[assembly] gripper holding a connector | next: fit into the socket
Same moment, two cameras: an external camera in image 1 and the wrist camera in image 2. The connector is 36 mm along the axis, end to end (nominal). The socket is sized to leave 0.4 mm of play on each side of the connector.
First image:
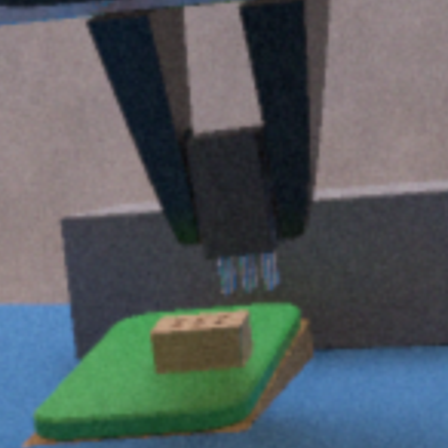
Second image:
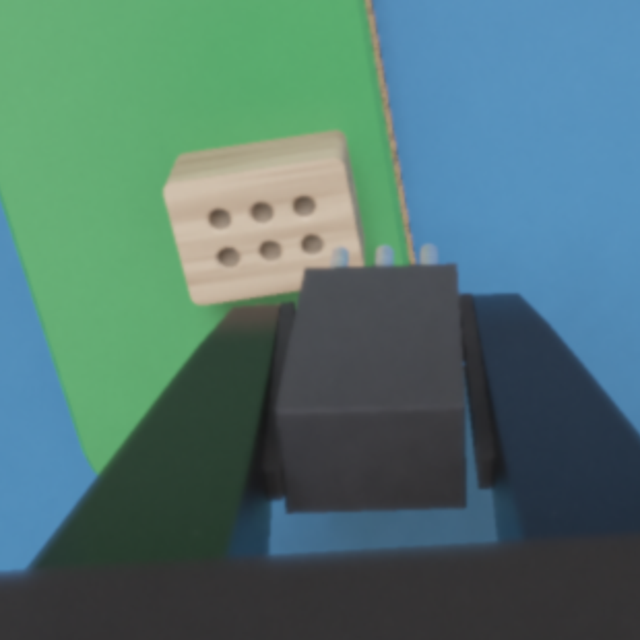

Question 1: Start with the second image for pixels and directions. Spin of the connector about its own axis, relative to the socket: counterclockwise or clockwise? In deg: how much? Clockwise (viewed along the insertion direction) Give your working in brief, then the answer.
Across its tip, its midline runs from [335, 274] to [435, 271]
Matched to the socket, that would run from [336, 279] to [435, 266]
So it's rolled about 7° clockwise
Answer: Clockwise, 7°
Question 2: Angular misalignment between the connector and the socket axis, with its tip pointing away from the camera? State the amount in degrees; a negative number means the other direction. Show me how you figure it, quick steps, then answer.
If it were straight, the connector would be seen about 26° from end-on
It's seen about 27° from end-on
Its rear end leans 27 - 26 = 1° away from the camera, so its tip points toward the camera
Answer: -1
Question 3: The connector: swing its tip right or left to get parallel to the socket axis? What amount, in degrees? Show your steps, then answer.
Tip at [385, 272]
30 mm back along its center line: [376, 422]
If it were straight, that would be at [389, 417]
The difference has a component of 12.8 px left
At about 10.85 px/mm, that's 12.8 / 10.85 = 1.2 mm
Its rear end leans asin(1.2 / 30) = 2° that way, so its tip points right
Answer: Left, 2°
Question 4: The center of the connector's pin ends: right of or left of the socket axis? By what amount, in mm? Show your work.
Tip at [385, 272], socket at [266, 233]
Gap along the axis ≈ 7.5 mm
Pushed straight in, it lands at [385, 245]
Its miss has a component of 119.7 px right
Scale that way ≈ 8.35 px/mm
Offset = 119.7 / 8.35 = 14.3 mm
Answer: Right, 14.3 mm
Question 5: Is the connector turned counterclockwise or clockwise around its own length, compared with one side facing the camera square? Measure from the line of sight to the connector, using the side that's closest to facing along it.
Counterclockwise
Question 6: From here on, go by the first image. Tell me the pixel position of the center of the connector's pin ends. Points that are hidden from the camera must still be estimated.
[251, 288]
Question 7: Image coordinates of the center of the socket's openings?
[200, 321]
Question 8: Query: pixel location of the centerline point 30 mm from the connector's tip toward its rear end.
[230, 158]
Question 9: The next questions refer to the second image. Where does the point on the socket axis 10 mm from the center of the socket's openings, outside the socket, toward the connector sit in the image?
[258, 270]
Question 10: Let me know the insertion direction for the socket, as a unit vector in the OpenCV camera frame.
[-0.06, -0.41, 0.91]
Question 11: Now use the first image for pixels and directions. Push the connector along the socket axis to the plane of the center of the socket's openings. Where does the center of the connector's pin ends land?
[254, 320]
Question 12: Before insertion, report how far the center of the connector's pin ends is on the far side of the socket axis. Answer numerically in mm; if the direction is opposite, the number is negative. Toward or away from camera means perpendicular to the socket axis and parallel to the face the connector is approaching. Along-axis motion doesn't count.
-6.5
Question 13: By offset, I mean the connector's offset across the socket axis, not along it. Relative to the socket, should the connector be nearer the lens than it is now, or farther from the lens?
Farther
